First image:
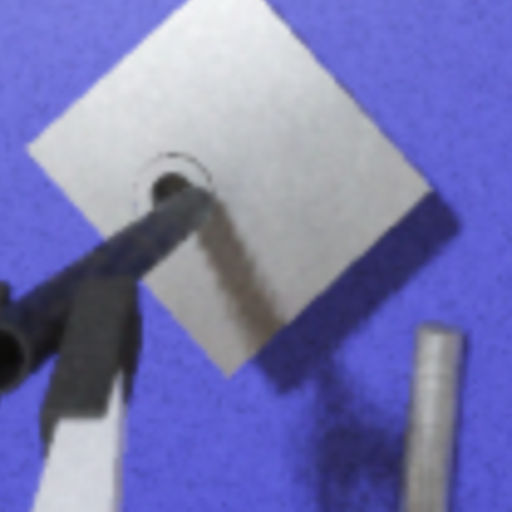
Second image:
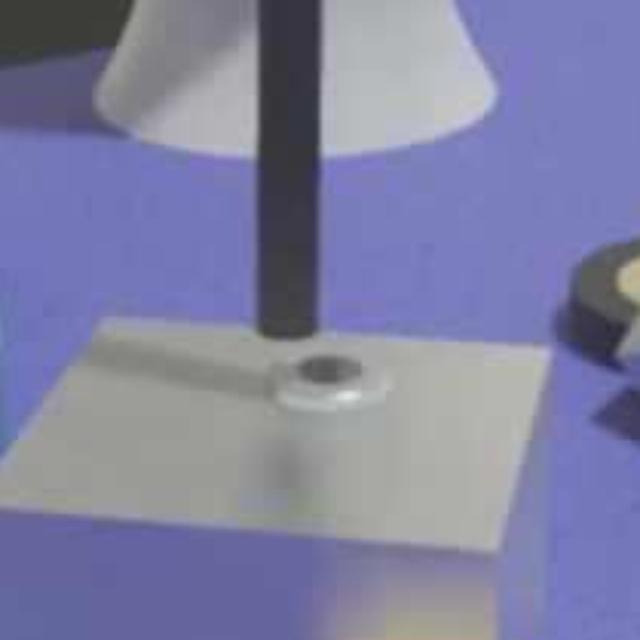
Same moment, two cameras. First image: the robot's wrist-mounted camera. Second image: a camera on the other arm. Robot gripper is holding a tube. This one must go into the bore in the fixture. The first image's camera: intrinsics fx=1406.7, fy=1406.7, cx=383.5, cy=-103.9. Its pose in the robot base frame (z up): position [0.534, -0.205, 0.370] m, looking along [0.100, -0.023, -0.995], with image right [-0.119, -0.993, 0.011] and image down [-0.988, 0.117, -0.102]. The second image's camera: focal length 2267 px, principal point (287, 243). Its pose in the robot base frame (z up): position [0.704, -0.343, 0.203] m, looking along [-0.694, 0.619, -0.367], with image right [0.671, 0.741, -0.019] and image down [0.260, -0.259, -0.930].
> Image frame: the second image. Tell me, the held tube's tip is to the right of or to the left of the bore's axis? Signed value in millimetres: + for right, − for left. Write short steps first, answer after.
Tip at (287, 330), bore at (328, 369)
Gap along the axis ≈ 6.5 mm
Pushed straight in, it lands at (288, 376)
Its miss has a component of 40.3 px left
Scale that way ≈ 7.77 px/mm
Offset = 40.3 / 7.77 = 5.2 mm
=> -5.2

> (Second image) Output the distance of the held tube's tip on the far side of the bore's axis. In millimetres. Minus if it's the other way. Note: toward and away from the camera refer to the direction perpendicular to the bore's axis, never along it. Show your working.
Tip at (287, 330), bore at (328, 369)
Gap along the axis ≈ 6.5 mm
Pushed straight in, it lands at (288, 376)
Its miss has a component of 6.3 px to the near side
Scale that way ≈ 3.28 px/mm
Offset = 6.3 / 3.28 = 1.9 mm
=> -1.9

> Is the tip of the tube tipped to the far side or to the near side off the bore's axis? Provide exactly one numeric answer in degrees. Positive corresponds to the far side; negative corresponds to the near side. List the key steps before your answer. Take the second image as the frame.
If it were straight, the tube would be seen about 66° from end-on
It's seen about 68° from end-on
Its back end leans 68 - 66 = 2° to the far side, so its tip points to the near side
=> -2

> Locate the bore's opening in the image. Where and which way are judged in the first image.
(171, 195)

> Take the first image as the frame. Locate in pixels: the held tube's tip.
(194, 205)

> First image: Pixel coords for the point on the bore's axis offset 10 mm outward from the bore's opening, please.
(164, 200)

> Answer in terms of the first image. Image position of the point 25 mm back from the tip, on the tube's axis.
(171, 223)

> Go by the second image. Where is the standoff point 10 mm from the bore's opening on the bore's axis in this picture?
(327, 298)

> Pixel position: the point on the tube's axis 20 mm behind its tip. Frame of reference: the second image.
(288, 180)

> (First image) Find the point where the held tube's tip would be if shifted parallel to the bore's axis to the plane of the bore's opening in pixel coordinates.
(198, 202)
